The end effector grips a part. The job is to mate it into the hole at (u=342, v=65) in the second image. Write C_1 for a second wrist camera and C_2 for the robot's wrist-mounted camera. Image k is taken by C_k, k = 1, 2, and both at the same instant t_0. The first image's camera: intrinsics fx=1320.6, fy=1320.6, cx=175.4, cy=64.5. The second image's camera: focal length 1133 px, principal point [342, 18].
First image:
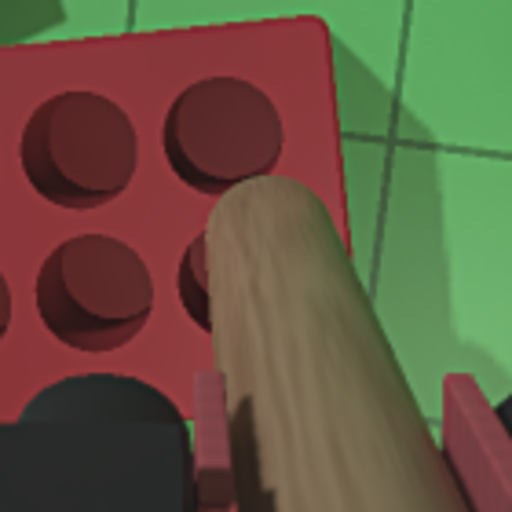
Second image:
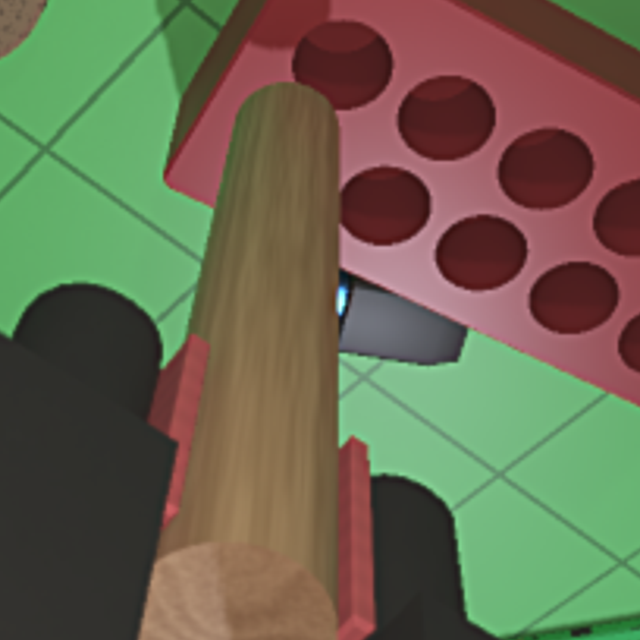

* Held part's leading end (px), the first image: [269, 238]
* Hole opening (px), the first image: [237, 281]
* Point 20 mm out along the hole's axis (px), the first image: [230, 312]
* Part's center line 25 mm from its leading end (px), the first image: [285, 297]
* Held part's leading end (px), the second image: [286, 132]
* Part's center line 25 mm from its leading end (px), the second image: [277, 208]
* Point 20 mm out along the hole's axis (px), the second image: [344, 128]
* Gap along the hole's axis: 14 mm
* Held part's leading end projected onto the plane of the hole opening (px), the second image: [289, 87]
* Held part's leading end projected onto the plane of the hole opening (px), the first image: [272, 221]
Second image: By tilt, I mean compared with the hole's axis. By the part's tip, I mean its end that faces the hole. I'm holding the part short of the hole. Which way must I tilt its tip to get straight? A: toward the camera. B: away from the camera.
A
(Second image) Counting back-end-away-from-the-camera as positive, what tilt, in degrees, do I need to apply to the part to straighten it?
7 degrees
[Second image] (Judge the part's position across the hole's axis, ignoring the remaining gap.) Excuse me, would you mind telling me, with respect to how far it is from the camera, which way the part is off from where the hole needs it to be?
Too far from the camera
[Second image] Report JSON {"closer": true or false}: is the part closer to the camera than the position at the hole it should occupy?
{"closer": false}
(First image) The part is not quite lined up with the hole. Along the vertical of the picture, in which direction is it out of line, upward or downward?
Upward
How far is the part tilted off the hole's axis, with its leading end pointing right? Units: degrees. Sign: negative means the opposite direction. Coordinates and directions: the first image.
-5
